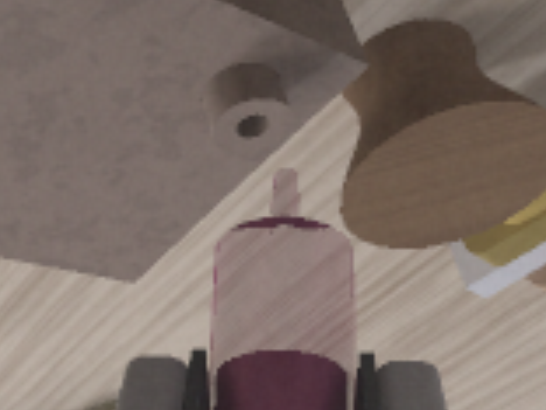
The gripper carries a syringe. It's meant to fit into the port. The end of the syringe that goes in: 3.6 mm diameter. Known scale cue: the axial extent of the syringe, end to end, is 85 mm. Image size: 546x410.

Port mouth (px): (252, 126)
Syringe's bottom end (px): (285, 174)
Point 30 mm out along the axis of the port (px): (314, 325)
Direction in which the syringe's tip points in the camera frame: [0.03, -0.91, 0.41]
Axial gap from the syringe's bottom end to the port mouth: 10.1 mm
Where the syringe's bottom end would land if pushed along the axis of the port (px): (265, 112)
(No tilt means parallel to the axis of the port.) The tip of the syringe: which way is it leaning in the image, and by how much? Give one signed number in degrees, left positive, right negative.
-15°
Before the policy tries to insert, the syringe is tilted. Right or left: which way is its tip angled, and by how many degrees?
Right, 15 degrees
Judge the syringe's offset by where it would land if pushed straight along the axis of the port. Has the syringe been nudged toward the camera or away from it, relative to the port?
Toward it
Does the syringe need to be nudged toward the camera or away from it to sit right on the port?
Away from it
